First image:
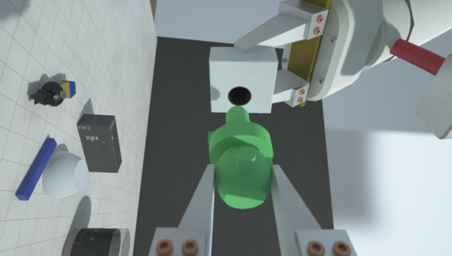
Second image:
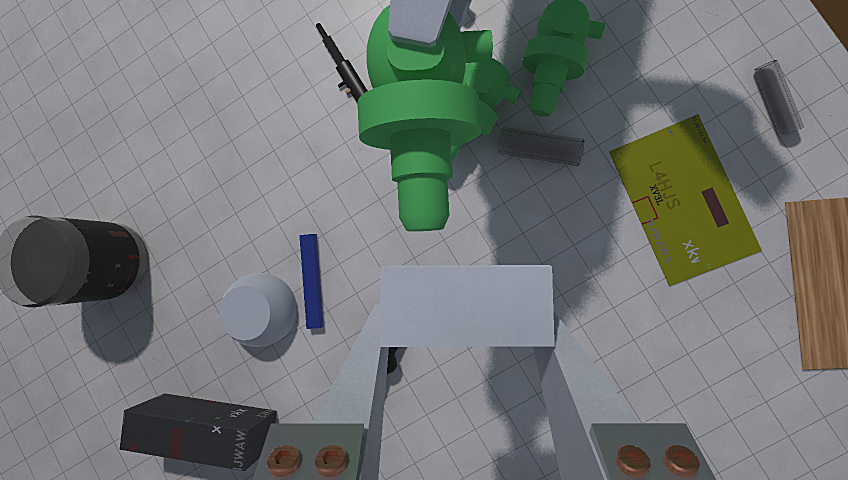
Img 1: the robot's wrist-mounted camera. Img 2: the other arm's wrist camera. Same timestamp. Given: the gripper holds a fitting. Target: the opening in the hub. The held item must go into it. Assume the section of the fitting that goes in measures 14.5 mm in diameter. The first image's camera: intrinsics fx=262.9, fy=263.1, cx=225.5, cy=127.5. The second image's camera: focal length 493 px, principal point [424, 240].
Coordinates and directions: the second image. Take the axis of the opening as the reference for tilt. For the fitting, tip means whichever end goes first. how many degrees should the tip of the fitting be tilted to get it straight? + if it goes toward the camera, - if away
+3°
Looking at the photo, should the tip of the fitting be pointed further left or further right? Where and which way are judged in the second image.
It should be pointed further left.
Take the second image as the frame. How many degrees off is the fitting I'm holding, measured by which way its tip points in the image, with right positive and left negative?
3°
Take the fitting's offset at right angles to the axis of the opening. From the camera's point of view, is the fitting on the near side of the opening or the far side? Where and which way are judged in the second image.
The far side.
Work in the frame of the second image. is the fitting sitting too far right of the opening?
no
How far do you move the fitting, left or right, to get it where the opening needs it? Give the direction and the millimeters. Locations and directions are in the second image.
4.0 mm right
